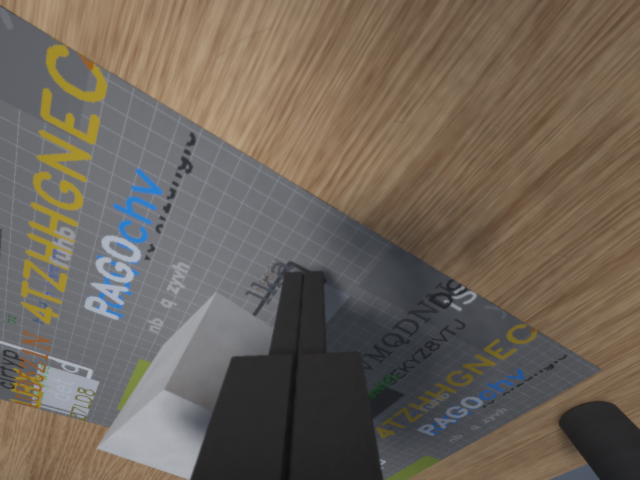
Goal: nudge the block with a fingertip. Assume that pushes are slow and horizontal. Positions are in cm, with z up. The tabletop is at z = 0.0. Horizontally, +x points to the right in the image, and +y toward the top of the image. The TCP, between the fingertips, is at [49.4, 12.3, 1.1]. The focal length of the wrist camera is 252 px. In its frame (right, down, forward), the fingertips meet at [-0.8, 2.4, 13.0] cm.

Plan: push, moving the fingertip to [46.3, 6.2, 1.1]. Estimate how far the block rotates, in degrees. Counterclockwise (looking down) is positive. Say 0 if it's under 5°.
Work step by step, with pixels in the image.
The push goes from [304, 286] to [258, 363].
In the image, it goes mostly down.
The center of mass is at [210, 384]. Projected to the push's height, it's at [220, 356].
The push's line passes right of the center of mass.
Pushing down, right of the center of mass, turns it clockwise.
Answer: -37

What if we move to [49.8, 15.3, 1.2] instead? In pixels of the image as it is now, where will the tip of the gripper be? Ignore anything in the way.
[311, 234]

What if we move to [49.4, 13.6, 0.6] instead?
[304, 259]

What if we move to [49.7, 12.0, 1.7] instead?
[311, 298]

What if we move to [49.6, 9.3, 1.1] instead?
[309, 328]

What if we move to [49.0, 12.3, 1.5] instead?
[297, 290]

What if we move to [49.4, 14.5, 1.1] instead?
[303, 249]
